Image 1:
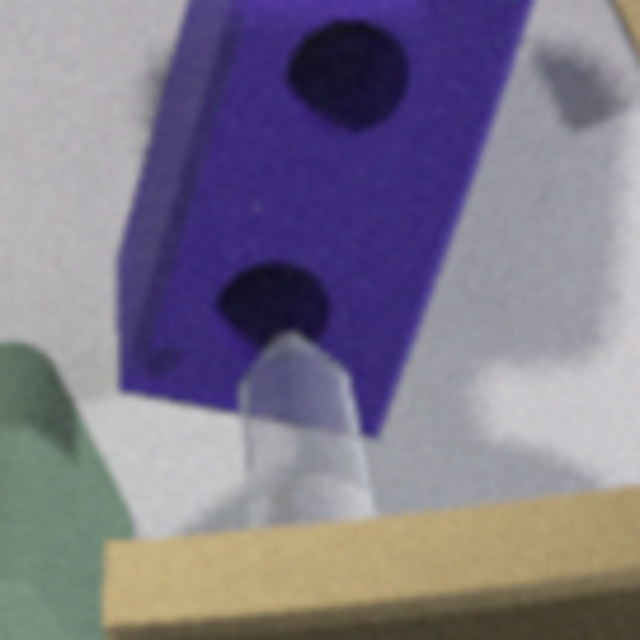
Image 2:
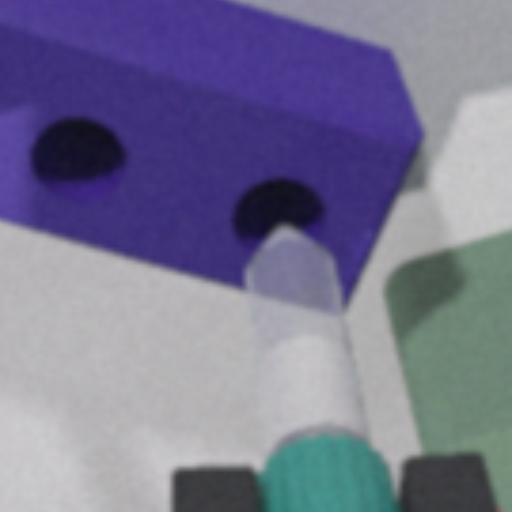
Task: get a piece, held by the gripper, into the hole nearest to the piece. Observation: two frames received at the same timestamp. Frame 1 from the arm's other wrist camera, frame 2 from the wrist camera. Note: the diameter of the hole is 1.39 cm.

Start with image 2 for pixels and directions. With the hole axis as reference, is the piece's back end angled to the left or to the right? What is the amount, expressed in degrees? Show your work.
Leading end at [284, 235]
50 mm back along its center line: [320, 467]
If it were straight, that would be at [314, 458]
The difference has a component of 4.8 px to the right
At about 9.21 px/mm, that's 4.8 / 9.21 = 0.5 mm
Its back end leans asin(0.5 / 50) = 1° that way, so its leading end points to the left
Answer: 1° right
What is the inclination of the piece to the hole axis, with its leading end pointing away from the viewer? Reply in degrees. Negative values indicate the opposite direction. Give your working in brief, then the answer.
If it were straight, the piece would be seen about 30° from end-on
It's seen about 32° from end-on
Its back end leans 32 - 30 = 2° away from the viewer, so its leading end points toward the viewer
Answer: -2
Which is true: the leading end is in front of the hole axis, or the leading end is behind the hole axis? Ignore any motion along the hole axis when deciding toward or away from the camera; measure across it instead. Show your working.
Image 2: leading end at [284, 235], hole at [279, 219]
Image 1: leading end at [287, 344], hole at [272, 313]
Let g be the gap along the axis, d the offset away from image 2's camera, and s the offset to the right in image 2
s ≈ 0.4 mm
In image 2 it looks 2.4 mm out along the axis: 0.49 g + 0.87 d = 2.4
In image 1 it looks 1.0 mm across the axis (right is positive): -1.0 d + 0.03 s = 1.0
Solving: g = 6.7 mm, d = -1.0 mm
Answer: in front
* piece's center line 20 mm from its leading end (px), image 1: [301, 446]
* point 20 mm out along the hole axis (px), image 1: [289, 406]
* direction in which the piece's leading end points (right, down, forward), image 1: [-0.01, -0.34, 0.94]
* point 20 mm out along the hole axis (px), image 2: [288, 291]
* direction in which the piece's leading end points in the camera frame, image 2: [-0.02, -0.32, 0.95]
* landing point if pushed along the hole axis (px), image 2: [281, 212]
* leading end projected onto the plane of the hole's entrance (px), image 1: [281, 314]
